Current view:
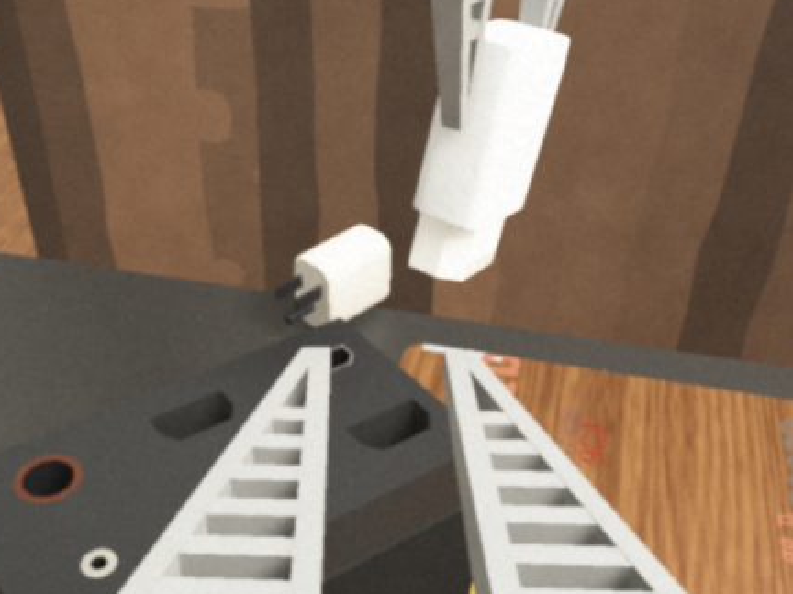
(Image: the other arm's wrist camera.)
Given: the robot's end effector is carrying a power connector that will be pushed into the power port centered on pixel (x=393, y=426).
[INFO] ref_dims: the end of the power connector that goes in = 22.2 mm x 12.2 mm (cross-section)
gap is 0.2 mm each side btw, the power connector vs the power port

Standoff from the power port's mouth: 52.2 mm
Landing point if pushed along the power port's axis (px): [439, 428]
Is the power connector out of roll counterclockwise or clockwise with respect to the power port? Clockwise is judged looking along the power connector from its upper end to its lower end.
Counterclockwise
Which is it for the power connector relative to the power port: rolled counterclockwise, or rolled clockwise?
Counterclockwise
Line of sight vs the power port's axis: 48°
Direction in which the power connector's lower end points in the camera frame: [-0.15, 0.83, 0.53]
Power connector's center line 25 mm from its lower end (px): [480, 159]
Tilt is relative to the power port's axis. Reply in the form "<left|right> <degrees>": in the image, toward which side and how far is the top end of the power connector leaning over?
right 9
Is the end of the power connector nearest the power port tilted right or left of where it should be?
left
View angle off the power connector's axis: 67°
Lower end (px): [453, 262]
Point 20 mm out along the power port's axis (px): [396, 368]
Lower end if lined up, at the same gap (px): [401, 260]
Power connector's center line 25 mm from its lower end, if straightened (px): [462, 163]
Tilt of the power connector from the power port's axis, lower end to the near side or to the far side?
Near side
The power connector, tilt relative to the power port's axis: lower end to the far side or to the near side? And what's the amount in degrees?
8° to the near side
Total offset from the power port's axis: 12.3 mm
